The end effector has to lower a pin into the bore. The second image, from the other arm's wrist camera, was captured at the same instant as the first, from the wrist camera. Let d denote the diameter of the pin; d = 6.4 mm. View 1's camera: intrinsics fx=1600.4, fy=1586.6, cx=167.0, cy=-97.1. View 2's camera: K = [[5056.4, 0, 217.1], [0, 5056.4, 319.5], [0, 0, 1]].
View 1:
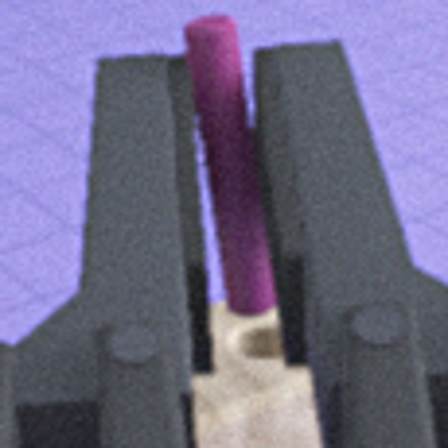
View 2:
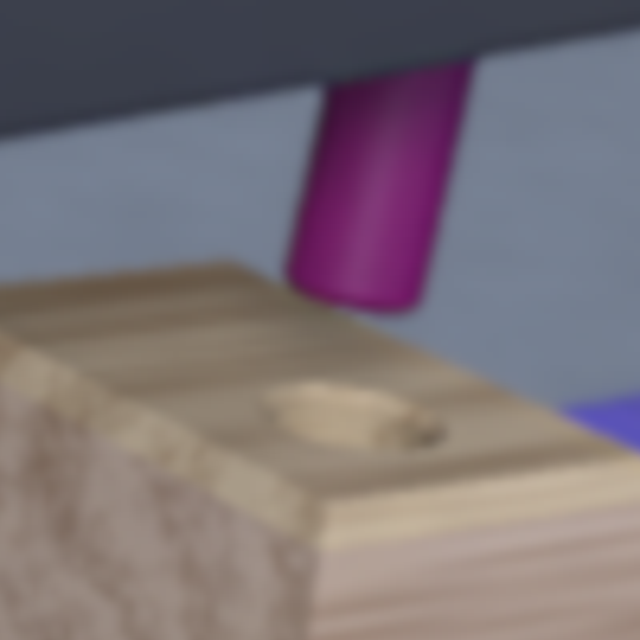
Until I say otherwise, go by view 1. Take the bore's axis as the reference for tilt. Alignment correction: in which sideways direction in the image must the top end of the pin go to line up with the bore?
Right

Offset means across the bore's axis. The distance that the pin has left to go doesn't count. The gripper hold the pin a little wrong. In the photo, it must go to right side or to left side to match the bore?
Right side

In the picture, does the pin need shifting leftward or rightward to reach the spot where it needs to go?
It needs shifting rightward.

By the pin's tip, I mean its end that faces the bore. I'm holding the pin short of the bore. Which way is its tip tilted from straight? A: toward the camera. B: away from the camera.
A

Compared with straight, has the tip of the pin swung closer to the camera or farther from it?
closer

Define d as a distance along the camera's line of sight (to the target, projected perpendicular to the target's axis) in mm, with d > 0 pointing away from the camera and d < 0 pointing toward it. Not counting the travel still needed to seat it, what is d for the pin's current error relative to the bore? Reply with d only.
-0.8

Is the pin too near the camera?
Yes
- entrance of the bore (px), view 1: [262, 340]
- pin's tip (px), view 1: [253, 308]
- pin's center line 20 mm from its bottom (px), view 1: [228, 152]
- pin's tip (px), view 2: [348, 303]
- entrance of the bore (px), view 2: [352, 417]
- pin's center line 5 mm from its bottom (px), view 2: [373, 191]
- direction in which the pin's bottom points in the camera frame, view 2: [-0.22, 0.97, 0.13]
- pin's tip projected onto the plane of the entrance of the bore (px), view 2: [332, 406]
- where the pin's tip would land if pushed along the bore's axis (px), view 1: [252, 343]
